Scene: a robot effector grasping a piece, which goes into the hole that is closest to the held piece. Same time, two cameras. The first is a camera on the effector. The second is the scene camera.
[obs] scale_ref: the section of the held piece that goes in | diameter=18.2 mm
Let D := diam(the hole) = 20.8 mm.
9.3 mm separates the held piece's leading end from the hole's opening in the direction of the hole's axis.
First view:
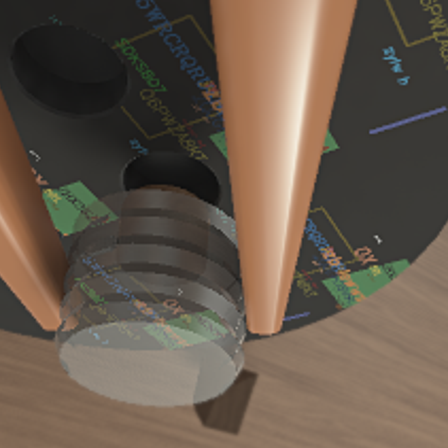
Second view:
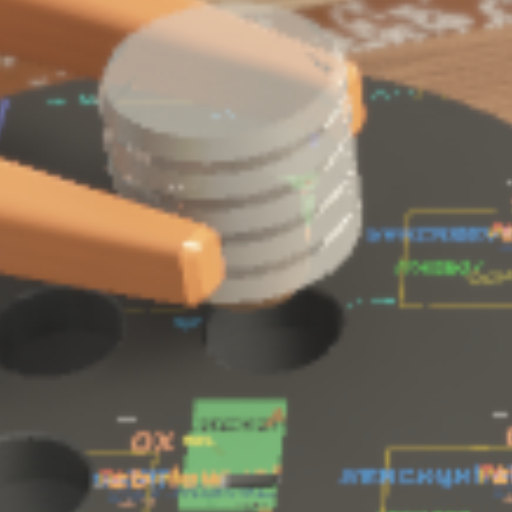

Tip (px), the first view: (166, 212)
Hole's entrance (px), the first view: (171, 187)
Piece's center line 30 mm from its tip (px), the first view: (152, 336)
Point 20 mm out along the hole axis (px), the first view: (163, 263)
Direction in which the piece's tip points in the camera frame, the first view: [0.01, -0.90, 0.44]
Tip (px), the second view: (249, 272)
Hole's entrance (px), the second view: (272, 325)
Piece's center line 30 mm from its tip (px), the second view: (226, 108)
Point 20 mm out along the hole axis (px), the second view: (258, 221)
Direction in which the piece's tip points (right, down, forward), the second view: [0.05, 0.74, 0.67]
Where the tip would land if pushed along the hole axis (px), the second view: (256, 319)
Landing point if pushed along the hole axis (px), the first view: (170, 178)
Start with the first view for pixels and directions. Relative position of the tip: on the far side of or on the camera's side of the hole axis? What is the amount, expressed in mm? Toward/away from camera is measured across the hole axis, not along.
Camera's side, 2.9 mm
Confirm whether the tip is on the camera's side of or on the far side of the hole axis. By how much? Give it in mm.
Camera's side, 2.9 mm
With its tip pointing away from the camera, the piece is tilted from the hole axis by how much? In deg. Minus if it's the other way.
0
